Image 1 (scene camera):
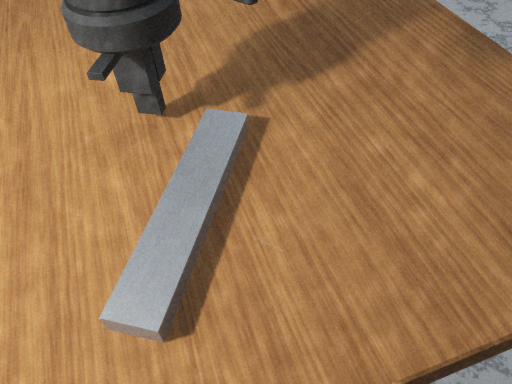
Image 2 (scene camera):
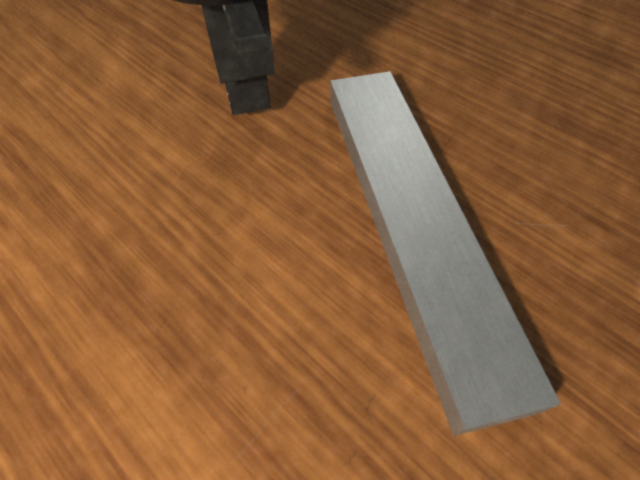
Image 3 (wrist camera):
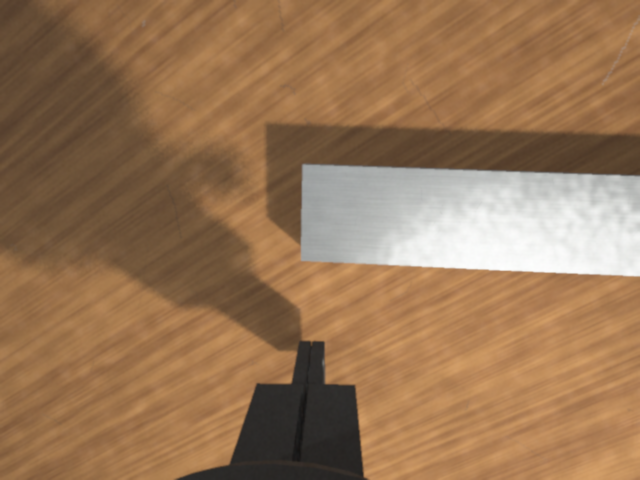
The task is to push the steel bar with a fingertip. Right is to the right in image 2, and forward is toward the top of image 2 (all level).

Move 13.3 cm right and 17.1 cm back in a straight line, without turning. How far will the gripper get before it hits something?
About 9.0 cm
